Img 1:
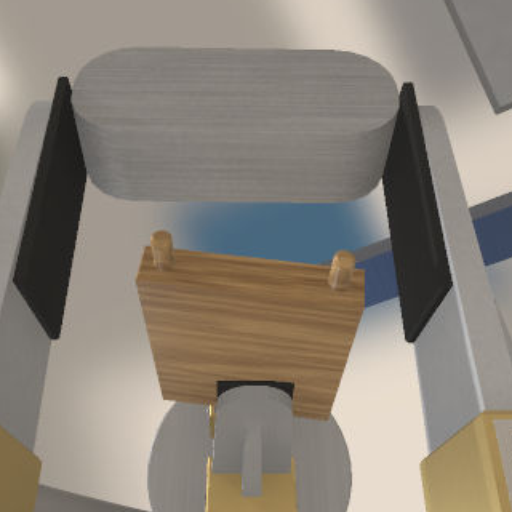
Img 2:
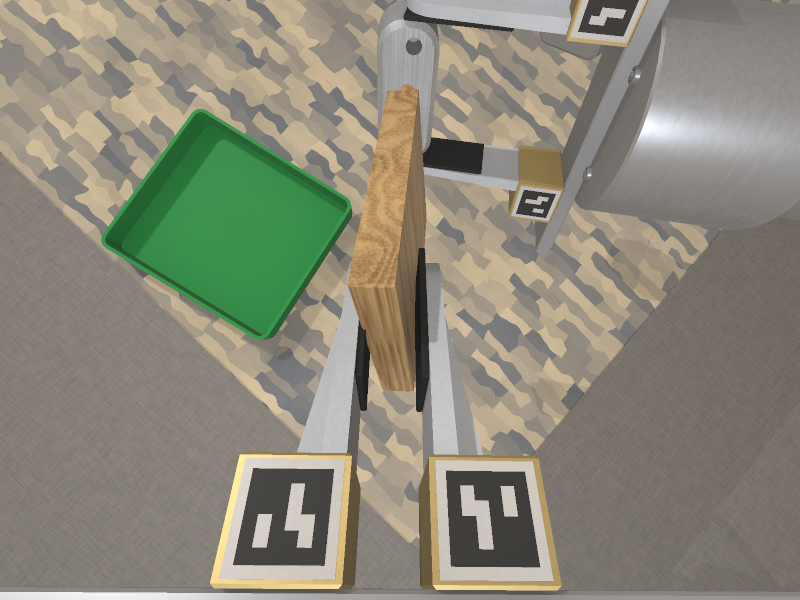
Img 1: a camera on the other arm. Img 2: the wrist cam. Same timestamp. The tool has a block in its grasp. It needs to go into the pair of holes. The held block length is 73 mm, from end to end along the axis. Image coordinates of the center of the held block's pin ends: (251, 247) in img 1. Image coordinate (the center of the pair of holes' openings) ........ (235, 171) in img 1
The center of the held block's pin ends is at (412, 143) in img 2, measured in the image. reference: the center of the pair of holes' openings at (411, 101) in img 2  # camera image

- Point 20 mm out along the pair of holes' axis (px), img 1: (234, 247)
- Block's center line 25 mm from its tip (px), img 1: (249, 311)
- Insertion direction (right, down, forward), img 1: [0.02, -0.70, -0.71]
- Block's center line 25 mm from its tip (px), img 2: (405, 196)
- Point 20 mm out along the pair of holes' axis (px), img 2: (411, 135)
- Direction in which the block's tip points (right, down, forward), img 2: [0.08, -0.81, 0.58]
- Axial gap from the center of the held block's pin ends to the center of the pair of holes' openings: 19.6 mm
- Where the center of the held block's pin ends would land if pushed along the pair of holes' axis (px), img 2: (411, 110)
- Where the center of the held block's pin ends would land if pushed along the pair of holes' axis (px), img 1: (255, 173)
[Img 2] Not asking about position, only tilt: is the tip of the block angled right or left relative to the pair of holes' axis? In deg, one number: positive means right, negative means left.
5
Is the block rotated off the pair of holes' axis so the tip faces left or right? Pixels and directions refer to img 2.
Right
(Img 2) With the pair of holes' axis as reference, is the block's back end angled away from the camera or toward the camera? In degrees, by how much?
0°
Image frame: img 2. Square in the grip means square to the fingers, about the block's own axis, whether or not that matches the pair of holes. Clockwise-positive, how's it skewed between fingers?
-7°
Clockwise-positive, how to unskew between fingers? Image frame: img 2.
+7°
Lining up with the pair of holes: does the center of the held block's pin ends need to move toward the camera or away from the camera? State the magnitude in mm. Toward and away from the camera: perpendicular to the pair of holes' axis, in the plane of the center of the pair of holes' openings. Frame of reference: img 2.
Toward, 3.2 mm
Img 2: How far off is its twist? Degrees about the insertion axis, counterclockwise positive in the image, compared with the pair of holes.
+7
